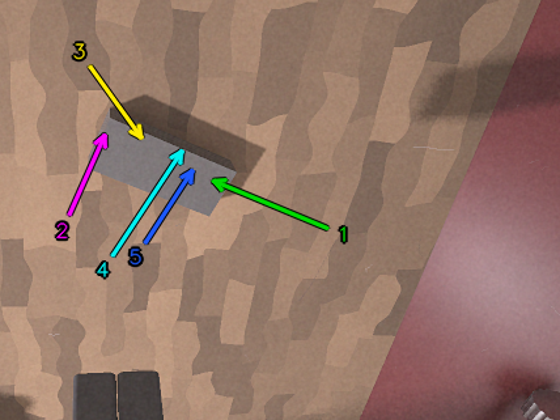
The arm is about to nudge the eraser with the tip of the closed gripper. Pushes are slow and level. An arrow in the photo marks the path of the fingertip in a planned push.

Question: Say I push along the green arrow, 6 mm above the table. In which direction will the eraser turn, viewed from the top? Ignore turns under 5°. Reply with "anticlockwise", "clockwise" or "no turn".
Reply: no turn

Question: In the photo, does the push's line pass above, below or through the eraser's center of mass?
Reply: Through it

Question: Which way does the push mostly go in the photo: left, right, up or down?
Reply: left

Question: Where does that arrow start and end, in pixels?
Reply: From (327, 228) to (213, 181)
